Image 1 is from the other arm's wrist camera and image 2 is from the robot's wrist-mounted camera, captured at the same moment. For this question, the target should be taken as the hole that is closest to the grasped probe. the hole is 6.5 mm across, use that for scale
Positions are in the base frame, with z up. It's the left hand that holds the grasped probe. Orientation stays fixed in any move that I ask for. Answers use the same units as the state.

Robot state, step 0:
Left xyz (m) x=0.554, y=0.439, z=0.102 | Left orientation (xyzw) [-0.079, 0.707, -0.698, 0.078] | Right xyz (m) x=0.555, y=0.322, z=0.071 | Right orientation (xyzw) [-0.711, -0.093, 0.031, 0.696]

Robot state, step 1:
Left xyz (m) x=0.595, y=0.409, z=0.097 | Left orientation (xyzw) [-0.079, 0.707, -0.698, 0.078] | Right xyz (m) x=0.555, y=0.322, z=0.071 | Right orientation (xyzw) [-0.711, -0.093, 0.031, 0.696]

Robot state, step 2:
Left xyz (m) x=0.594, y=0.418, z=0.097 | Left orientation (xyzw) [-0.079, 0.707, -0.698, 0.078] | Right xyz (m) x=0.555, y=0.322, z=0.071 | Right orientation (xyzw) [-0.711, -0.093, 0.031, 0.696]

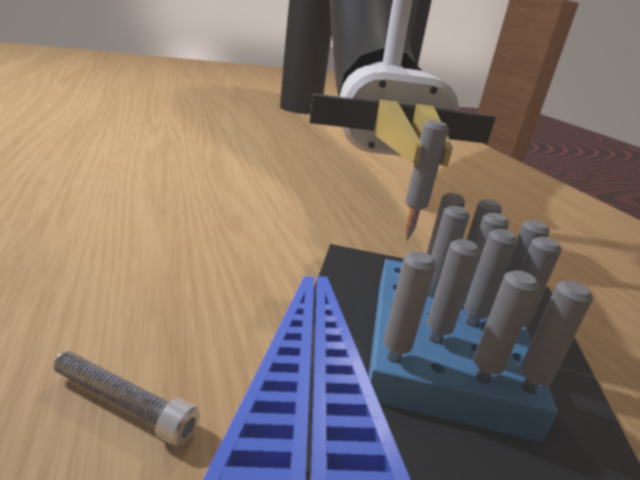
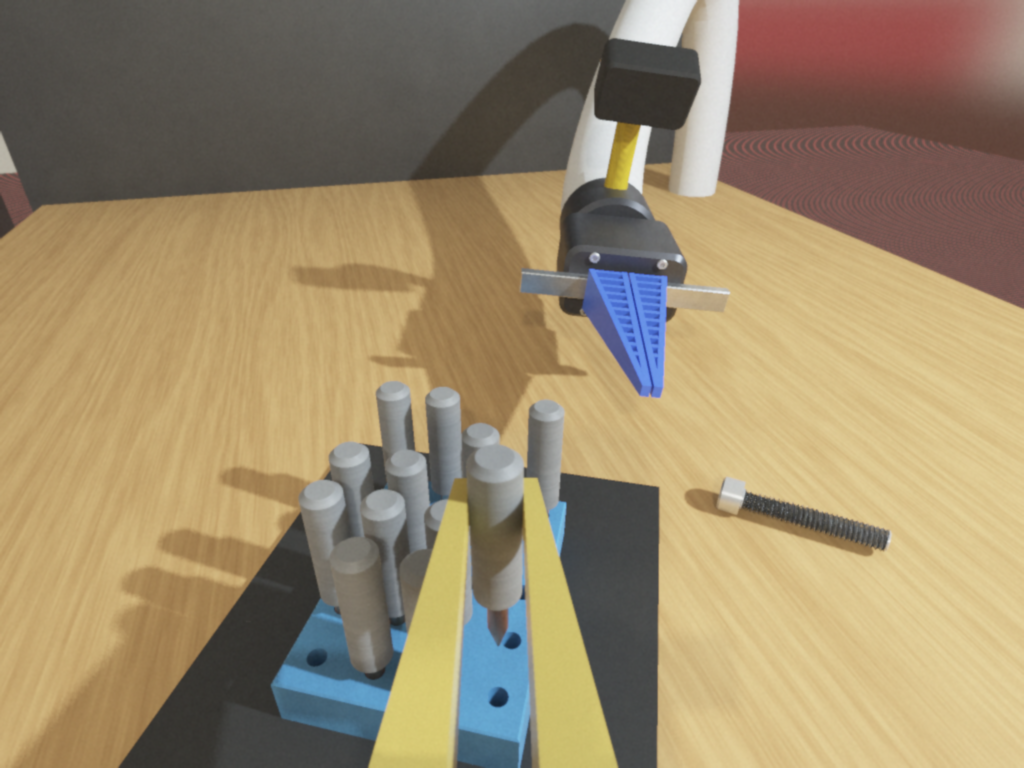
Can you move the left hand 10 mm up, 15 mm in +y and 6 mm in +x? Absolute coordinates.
x=0.600, y=0.433, z=0.107
